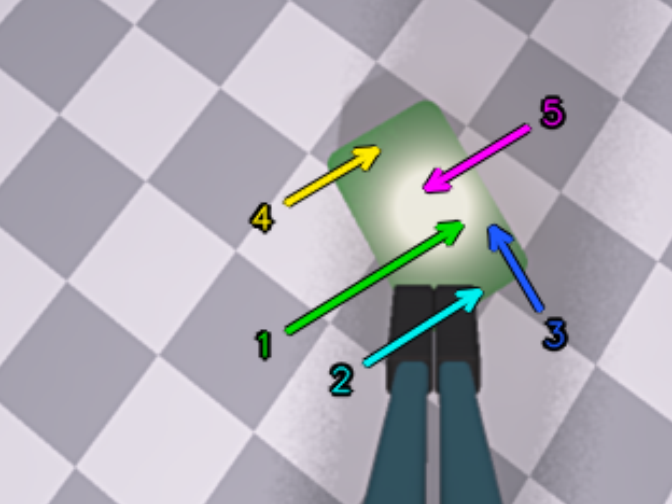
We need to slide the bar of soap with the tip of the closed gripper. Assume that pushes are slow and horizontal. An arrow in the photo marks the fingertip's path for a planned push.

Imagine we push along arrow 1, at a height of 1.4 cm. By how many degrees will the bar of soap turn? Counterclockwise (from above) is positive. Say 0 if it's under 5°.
39

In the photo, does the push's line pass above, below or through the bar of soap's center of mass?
Below it

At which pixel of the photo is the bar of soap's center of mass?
(426, 212)

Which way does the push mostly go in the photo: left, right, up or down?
right

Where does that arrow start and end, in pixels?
From (288, 330) to (458, 225)
